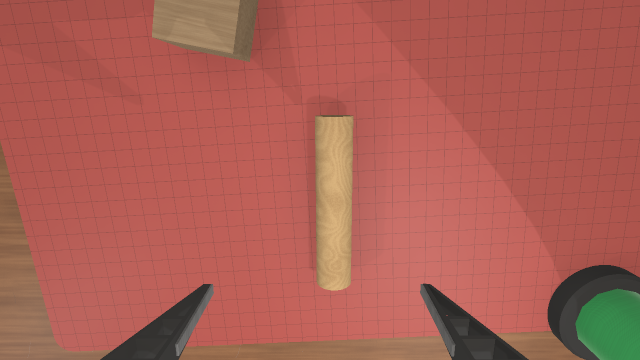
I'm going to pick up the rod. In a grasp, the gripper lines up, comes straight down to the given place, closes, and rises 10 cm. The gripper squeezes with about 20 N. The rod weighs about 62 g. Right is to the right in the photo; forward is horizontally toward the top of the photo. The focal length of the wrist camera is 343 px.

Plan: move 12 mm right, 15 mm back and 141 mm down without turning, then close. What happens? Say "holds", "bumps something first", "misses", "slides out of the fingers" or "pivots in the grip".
holds

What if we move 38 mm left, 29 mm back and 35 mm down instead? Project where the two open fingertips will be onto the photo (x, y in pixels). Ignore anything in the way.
(168, 301) and (330, 301)

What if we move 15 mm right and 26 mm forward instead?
(244, 233) and (460, 233)

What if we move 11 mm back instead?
(215, 310) and (418, 310)

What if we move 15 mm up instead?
(202, 308) and (430, 308)

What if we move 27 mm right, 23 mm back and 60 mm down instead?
(289, 270) and (434, 270)

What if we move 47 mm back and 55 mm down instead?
(246, 307) and (390, 307)

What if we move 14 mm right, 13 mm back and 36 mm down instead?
(261, 273) and (425, 273)
